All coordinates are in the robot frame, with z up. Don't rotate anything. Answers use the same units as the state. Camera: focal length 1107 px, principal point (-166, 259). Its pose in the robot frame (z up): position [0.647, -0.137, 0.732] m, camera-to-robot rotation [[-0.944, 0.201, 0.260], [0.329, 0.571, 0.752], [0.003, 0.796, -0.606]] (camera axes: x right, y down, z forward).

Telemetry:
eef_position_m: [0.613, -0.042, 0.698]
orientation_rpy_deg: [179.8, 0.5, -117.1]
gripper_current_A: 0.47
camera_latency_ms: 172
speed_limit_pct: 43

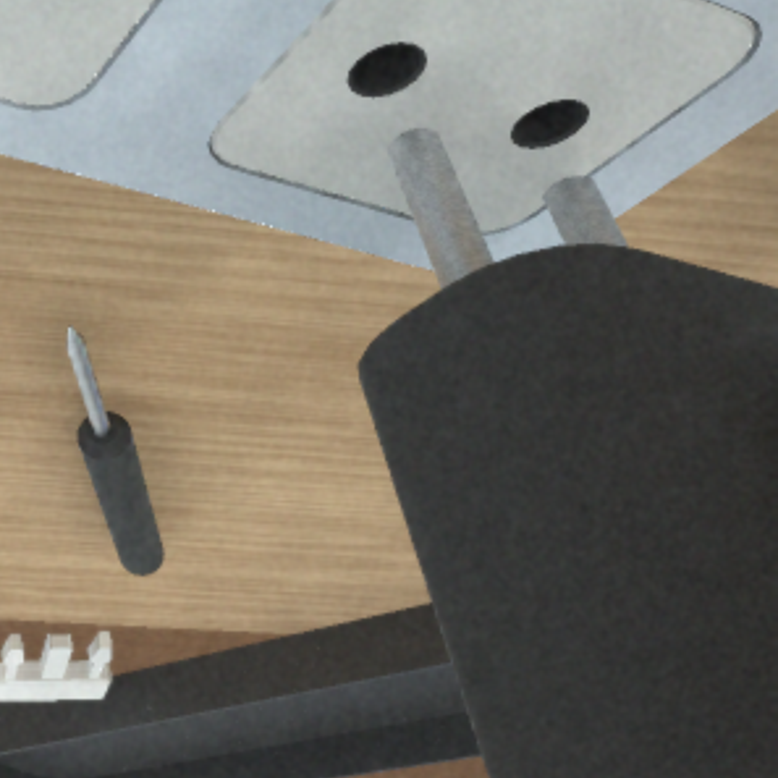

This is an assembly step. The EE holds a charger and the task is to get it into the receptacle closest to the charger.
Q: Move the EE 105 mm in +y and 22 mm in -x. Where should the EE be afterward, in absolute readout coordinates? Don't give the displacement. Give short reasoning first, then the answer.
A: Now at [0.613, -0.042, 0.698]
Move by [-0.022, 0.105, 0.000]
x: 0.613 - 0.022 = 0.591
y: -0.042 + 0.105 = 0.063
z: 0.698 + 0.000 = 0.698
Answer: [0.591, 0.063, 0.698]
